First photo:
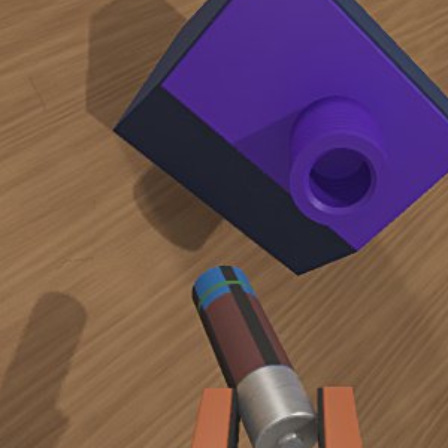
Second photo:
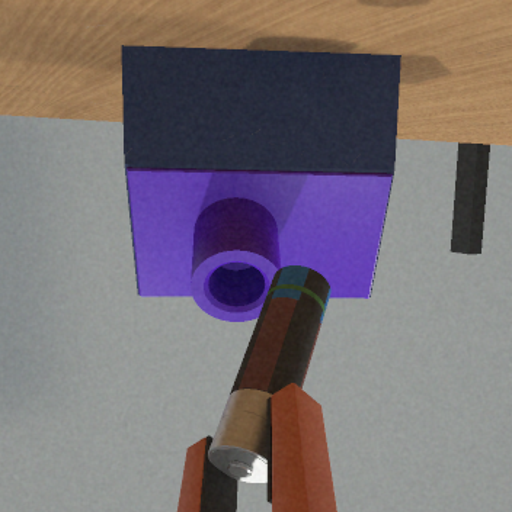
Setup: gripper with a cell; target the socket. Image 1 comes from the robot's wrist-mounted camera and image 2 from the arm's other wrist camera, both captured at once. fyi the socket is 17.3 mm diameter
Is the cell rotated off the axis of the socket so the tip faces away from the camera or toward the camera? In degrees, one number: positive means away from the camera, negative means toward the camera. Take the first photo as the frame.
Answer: -4

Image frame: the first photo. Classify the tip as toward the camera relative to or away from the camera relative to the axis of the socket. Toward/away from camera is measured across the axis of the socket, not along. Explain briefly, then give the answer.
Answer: The first photo: tip at (219,288), socket at (340,182)
The second photo: tip at (302,285), socket at (236,287)
Let g be the gap along the axis, d the offset away from the first photo's camera, and s the offset to the right in the first photo
s ≈ -30.5 mm
In the first photo it looks 21.5 mm out along the axis: 0.44 g + 0.88 d + 0.15 s = 21.5
In the second photo it looks -0.4 mm out along the axis: 0.63 g - 0.6 d + 0.5 s = -0.4
Solving: g = 35.1 mm, d = 12.1 mm
Answer: away

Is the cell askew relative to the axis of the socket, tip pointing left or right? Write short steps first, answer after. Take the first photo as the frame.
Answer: Tip at (219,288)
50 mm back along its center line: (289,440)
If it were straight, that would be at (198,438)
The difference has a component of 89.8 px right
At about 5.23 px/mm, that's 89.8 / 5.23 = 17.2 mm
Its rear end leans asin(17.2 / 50) = 20° that way, so its tip points left
Answer: left

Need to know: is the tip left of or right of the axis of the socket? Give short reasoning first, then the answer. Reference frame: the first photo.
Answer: Tip at (219,288), socket at (340,182)
Gap along the axis ≈ 35.0 mm
Pushed straight in, it lands at (229,218)
Its miss has a component of 109.6 px left
Scale that way ≈ 3.59 px/mm
Offset = 109.6 / 3.59 = 30.5 mm
Answer: left
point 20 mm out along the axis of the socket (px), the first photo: (344,217)
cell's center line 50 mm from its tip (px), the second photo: (241,466)
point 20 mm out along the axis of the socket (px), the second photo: (237,332)
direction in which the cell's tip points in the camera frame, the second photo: [0.27, -0.77, 0.58]
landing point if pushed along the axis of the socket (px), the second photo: (292,205)

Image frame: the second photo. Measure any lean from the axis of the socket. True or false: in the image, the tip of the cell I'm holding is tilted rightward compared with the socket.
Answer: True

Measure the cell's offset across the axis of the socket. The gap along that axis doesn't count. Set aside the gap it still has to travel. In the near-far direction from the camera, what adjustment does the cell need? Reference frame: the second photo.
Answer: Move it farther from the camera.
